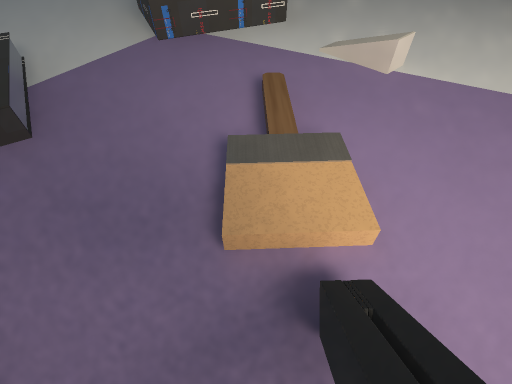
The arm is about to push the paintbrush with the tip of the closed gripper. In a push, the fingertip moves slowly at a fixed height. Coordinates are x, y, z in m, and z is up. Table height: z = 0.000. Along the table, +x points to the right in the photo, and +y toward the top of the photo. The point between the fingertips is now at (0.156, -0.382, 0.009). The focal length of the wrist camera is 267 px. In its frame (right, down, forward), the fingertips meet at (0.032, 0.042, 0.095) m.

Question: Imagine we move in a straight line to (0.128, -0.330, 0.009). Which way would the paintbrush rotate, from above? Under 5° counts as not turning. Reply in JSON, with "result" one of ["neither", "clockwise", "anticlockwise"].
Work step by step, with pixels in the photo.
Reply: The push goes from (345, 308) to (264, 199).
In the photo, it goes mostly up.
The center of mass is at (285, 153).
The push's line passes left of the center of mass.
Pushing up, left of the center of mass, turns it clockwise.
Answer: {"result": "clockwise"}
